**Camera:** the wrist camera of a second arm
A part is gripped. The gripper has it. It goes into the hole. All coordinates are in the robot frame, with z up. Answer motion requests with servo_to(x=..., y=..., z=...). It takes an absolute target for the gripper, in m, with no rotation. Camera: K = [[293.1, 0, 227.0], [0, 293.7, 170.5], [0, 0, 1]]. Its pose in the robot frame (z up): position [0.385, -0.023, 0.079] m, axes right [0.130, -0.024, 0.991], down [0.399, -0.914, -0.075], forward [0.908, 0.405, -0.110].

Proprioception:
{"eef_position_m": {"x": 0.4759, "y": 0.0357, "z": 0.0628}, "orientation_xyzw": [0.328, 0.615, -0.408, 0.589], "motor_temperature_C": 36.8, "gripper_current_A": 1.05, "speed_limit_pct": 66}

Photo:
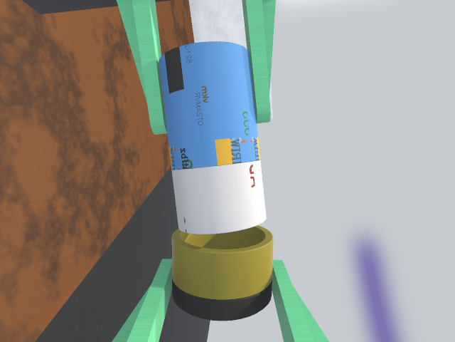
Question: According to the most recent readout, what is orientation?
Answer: [0.328, 0.615, -0.408, 0.589]
